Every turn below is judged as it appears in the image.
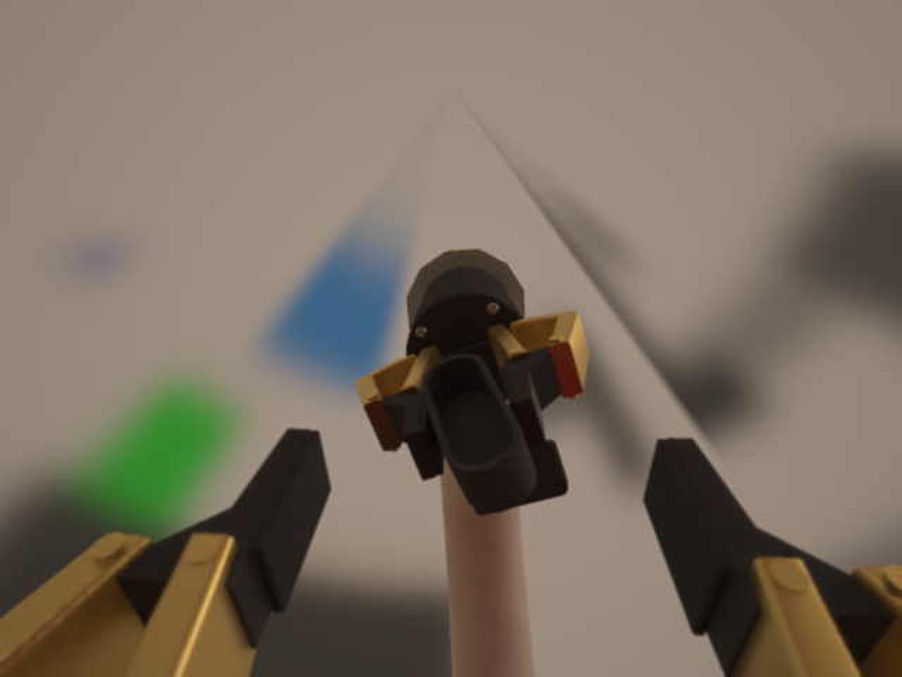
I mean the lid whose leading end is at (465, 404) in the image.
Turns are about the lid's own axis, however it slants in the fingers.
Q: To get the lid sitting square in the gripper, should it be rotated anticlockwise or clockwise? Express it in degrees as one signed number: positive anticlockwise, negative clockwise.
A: -10

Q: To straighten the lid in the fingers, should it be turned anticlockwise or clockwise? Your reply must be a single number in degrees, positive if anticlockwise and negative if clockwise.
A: -10
